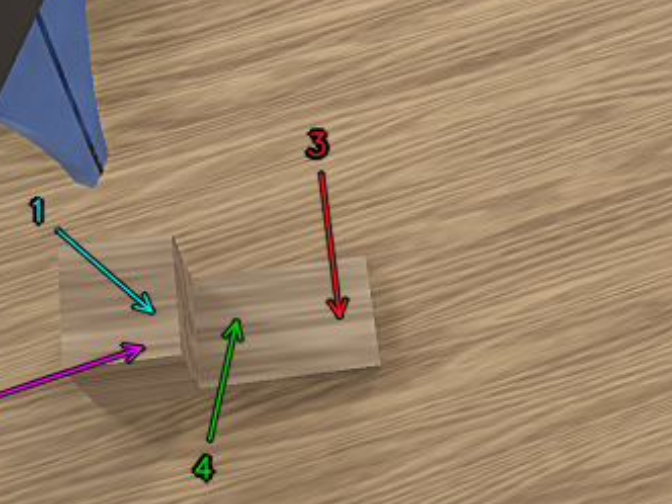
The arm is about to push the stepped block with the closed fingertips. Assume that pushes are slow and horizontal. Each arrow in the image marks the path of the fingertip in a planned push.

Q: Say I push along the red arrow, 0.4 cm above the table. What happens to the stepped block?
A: It slides, and turns clockwise by about 20° (seen from above).
